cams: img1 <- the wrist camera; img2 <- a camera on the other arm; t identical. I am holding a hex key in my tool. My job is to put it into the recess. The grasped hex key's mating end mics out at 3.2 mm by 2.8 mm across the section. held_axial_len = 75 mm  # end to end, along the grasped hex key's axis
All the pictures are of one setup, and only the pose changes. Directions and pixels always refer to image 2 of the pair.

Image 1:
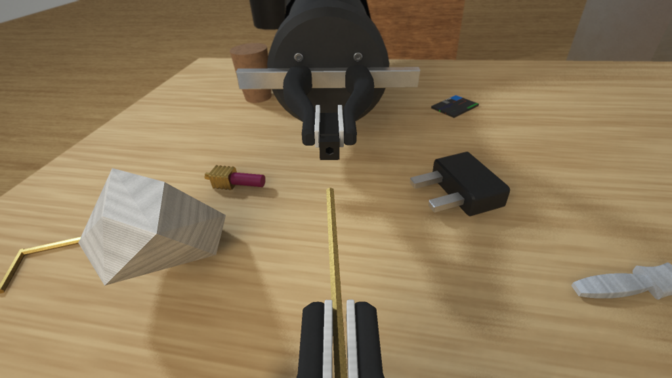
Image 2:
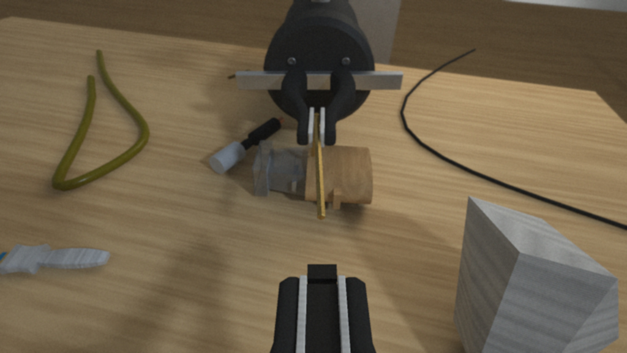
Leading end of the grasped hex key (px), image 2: (321, 217)
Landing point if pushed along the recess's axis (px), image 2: (321, 276)
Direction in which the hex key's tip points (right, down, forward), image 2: [0.02, 0.64, -0.77]

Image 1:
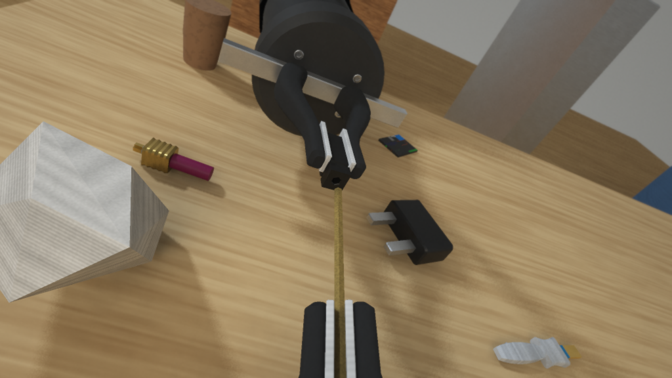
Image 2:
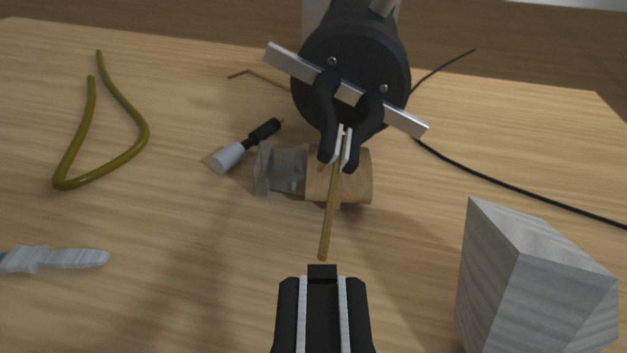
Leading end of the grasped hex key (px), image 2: (321, 259)
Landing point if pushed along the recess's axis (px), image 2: (322, 273)
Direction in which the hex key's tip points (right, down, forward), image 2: [-0.15, 0.63, -0.76]
